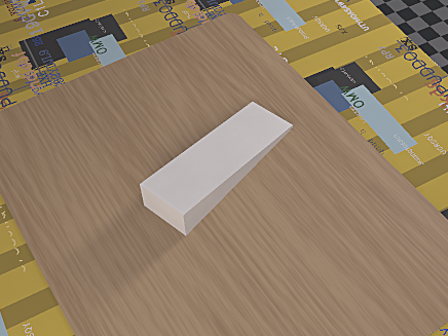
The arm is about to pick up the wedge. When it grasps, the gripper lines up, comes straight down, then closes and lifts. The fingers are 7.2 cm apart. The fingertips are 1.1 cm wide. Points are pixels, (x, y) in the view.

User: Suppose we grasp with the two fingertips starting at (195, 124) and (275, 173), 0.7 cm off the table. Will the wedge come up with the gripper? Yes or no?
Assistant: Yes
